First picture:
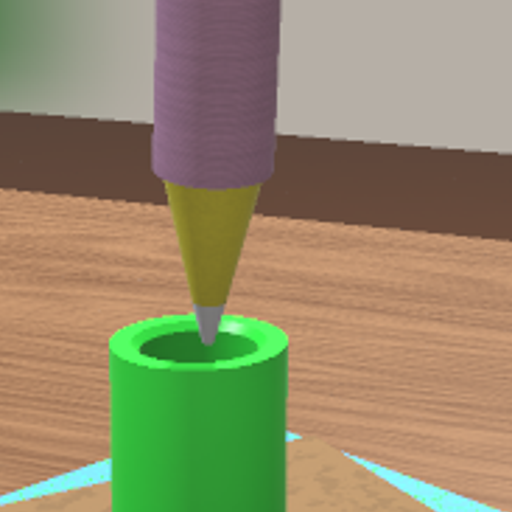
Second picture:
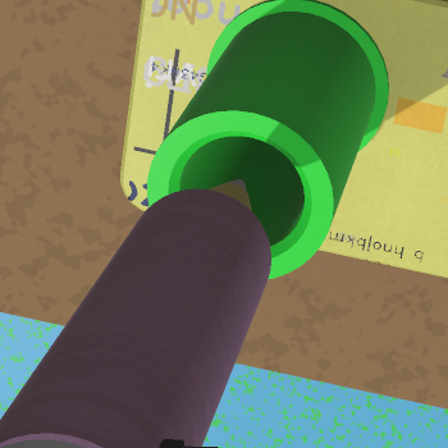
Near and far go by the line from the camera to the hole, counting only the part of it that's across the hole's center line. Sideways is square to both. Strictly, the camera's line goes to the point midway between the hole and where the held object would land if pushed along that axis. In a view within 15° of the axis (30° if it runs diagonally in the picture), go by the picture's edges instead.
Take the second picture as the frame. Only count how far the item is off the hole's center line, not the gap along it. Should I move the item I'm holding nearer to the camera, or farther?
I should move it farther.
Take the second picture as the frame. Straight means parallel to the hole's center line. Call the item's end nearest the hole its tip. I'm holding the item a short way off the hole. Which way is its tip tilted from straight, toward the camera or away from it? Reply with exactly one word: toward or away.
away
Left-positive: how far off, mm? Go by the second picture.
1.0 mm
